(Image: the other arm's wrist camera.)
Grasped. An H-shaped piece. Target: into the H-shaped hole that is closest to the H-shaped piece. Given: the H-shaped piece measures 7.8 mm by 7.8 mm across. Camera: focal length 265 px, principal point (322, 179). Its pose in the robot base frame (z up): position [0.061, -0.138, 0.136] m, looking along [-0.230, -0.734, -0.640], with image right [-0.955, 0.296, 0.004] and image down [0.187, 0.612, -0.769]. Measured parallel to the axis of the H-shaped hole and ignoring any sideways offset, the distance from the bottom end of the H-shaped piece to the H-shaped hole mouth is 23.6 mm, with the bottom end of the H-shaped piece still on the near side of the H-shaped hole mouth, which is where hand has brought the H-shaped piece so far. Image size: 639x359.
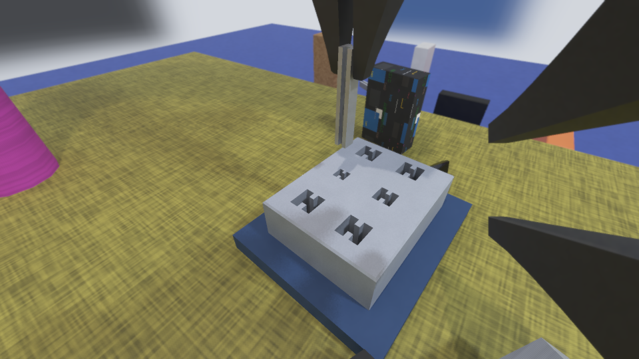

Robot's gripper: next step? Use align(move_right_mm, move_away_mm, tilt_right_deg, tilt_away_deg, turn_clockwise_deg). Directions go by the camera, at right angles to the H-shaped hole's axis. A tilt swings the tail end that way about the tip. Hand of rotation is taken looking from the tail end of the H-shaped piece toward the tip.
align(-0.1, -0.2, 0, 0, 0)
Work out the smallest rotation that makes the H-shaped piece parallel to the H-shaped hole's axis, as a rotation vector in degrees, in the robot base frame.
[0, 0, 0]
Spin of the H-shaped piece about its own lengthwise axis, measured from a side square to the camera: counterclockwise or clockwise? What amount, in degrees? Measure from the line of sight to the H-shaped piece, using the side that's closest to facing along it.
Hard to tell from this view: probably between 54° clockwise and 22° clockwise. A closer look or another angle would help.
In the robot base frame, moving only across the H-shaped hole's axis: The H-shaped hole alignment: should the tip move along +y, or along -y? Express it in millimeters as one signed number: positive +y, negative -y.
0
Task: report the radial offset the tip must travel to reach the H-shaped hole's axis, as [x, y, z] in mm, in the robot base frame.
[0.2, 0.1, 0.0]
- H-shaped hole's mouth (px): (341, 174)
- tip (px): (343, 143)
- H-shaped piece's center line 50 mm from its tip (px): (349, 54)
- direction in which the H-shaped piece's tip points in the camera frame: [-0.01, 0.77, 0.64]
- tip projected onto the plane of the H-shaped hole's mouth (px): (341, 174)
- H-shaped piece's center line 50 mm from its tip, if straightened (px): (349, 54)
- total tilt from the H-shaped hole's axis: 0°
